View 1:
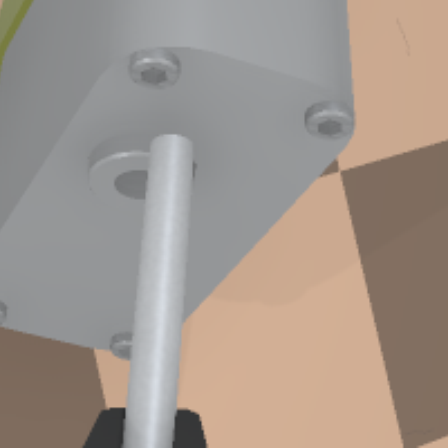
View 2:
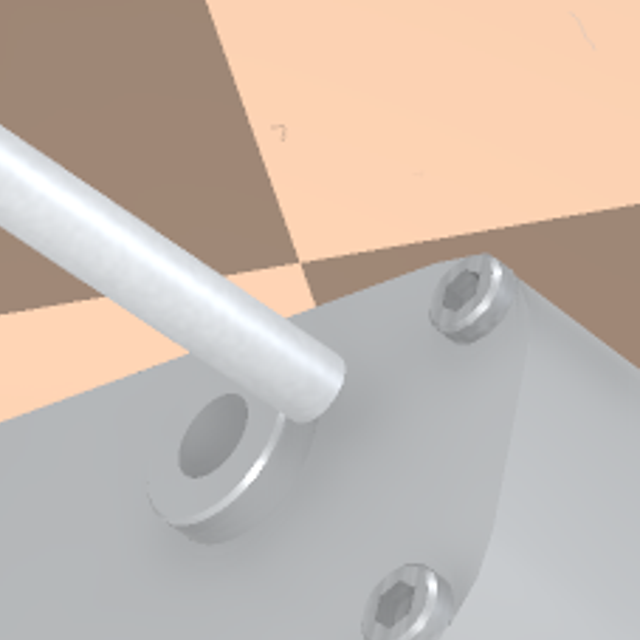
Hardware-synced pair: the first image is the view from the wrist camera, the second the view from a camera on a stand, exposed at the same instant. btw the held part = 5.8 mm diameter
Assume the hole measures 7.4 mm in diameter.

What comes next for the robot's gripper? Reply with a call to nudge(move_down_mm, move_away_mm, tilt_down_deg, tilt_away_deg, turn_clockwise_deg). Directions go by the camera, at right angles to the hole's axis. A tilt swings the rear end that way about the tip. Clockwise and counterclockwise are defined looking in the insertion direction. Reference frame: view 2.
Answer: nudge(7.3, 9.6, -1, -2, 0)
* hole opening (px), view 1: x=140, y=184
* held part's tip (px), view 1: x=172, y=146
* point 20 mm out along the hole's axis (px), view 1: x=131, y=318
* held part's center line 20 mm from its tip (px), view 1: x=161, y=286
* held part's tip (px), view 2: x=316, y=388
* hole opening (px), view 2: x=212, y=435
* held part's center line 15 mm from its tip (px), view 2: x=161, y=284
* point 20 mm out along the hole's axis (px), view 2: x=18, y=302
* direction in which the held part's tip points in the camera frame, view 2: [0.80, 0.51, 0.30]
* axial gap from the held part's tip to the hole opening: 0.0011 m
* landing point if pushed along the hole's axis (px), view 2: x=326, y=395
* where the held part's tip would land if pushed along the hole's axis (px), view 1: x=172, y=139
